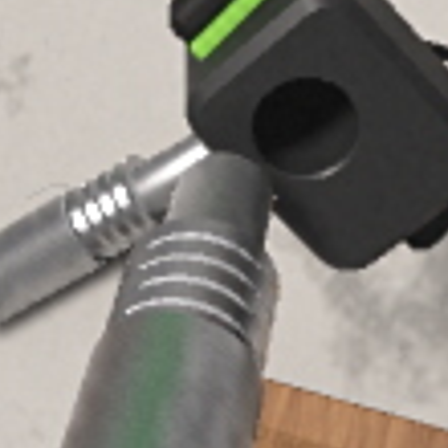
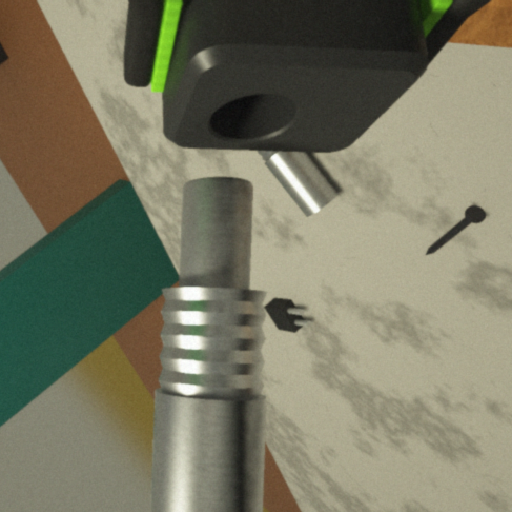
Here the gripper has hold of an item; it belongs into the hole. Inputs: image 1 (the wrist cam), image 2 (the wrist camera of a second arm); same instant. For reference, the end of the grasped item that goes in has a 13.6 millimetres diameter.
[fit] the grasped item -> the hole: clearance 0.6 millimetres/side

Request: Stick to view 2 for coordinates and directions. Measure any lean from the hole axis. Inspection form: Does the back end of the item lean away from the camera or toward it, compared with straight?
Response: The back end leans 11° away from the camera.
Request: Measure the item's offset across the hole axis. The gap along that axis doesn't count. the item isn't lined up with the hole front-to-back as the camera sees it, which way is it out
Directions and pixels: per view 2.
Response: back, away from the camera
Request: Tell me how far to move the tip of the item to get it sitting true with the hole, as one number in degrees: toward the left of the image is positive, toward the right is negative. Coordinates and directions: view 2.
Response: 5°
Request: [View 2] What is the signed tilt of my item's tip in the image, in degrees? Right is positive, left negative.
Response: 5°
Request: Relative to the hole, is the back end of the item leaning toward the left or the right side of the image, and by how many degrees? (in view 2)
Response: Toward the left side, 5 degrees
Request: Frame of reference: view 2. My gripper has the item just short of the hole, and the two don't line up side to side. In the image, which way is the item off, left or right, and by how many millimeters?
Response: Left, 7 mm
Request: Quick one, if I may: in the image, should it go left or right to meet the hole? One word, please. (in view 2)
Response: right
